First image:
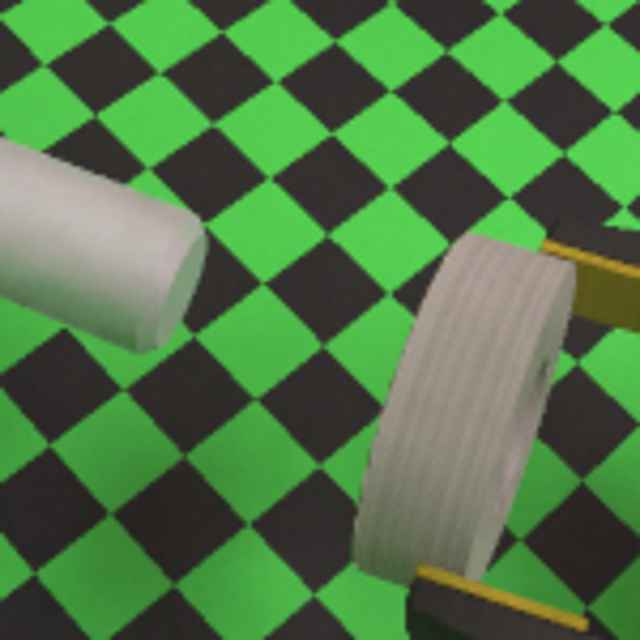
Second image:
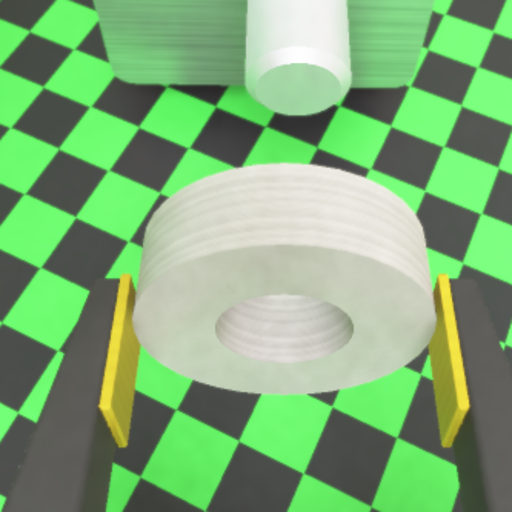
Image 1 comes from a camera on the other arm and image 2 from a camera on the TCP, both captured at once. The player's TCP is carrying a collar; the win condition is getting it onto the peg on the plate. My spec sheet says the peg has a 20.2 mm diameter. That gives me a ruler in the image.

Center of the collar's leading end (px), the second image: [284, 253]
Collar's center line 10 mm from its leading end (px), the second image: [284, 307]
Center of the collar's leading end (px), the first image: [417, 402]
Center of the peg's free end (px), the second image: [298, 90]
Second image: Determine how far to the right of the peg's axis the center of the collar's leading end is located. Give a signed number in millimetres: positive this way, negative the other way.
-3
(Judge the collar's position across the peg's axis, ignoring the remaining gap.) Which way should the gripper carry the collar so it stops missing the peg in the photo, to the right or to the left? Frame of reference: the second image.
It should carry it to the right.
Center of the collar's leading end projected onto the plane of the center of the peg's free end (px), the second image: [284, 88]
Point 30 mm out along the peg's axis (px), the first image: [394, 375]
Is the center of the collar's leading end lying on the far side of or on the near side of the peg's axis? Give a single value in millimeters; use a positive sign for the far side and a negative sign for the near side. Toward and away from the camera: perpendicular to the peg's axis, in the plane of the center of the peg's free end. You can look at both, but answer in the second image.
-1
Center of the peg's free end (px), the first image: [182, 290]
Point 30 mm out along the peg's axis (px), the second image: [300, 233]
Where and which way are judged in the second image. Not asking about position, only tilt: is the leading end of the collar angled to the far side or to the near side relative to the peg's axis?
Far side
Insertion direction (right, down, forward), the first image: [-0.92, -0.36, 0.13]
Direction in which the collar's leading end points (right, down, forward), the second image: [0.00, -0.76, 0.65]
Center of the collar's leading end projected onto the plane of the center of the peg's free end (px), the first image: [173, 304]
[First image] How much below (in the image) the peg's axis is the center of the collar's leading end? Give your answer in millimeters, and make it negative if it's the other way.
2
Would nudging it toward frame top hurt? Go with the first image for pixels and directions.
No
